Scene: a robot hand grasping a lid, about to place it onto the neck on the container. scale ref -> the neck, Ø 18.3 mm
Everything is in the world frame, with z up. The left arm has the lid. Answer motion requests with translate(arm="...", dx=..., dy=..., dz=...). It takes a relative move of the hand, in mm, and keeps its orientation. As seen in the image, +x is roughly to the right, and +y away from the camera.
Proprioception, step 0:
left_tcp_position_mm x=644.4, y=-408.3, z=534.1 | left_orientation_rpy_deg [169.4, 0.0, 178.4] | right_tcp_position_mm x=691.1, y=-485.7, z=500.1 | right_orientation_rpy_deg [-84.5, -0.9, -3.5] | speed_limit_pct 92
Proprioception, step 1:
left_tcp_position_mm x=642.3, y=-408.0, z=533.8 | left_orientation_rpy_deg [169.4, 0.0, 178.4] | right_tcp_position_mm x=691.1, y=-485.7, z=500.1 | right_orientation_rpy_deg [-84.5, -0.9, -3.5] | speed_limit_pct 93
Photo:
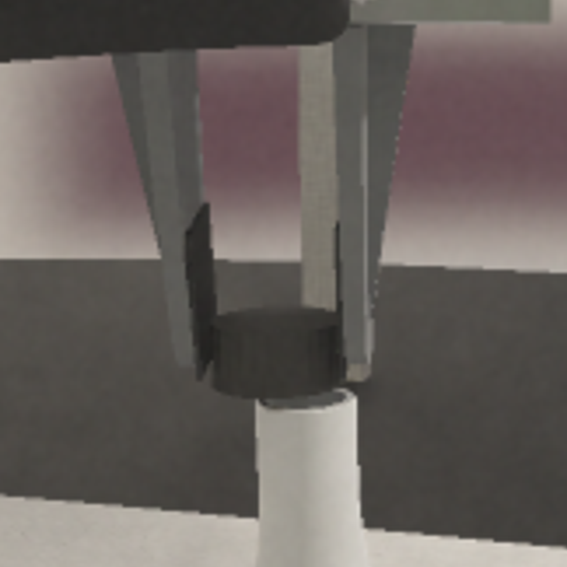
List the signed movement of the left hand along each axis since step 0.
x=-2.1, y=0.3, z=-0.3
